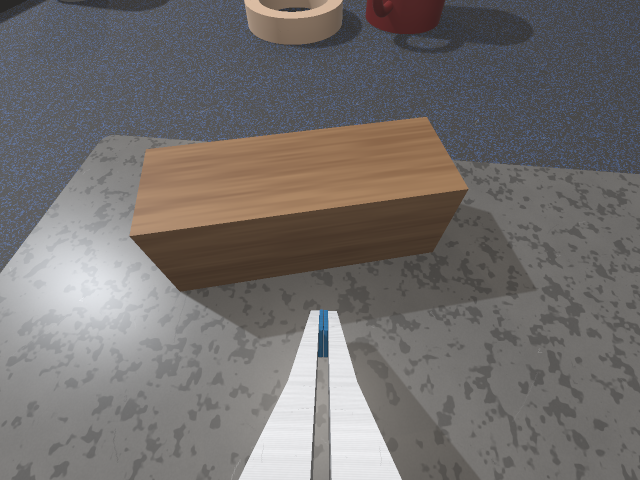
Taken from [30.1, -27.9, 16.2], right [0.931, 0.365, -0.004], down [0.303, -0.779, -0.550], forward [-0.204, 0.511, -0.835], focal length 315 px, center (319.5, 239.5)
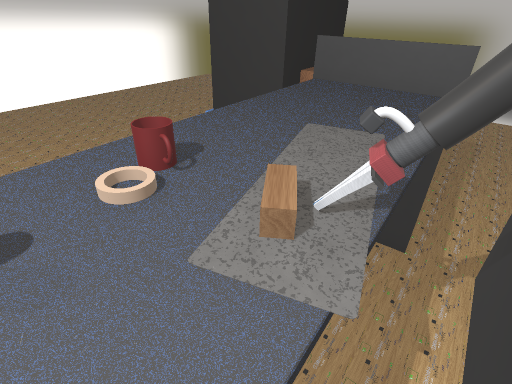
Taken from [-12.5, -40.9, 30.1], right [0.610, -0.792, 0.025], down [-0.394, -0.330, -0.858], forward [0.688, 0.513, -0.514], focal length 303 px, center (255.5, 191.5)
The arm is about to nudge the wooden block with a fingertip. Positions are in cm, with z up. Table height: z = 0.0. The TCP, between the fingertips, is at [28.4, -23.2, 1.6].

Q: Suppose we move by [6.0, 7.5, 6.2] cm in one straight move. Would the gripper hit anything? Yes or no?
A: No

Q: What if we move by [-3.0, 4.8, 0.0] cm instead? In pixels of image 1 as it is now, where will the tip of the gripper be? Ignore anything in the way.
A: [304, 226]

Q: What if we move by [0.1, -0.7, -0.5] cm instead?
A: [319, 339]

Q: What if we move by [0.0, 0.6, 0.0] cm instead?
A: [327, 311]

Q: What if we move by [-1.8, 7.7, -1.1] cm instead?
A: [340, 207]

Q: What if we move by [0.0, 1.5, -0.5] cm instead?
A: [333, 297]
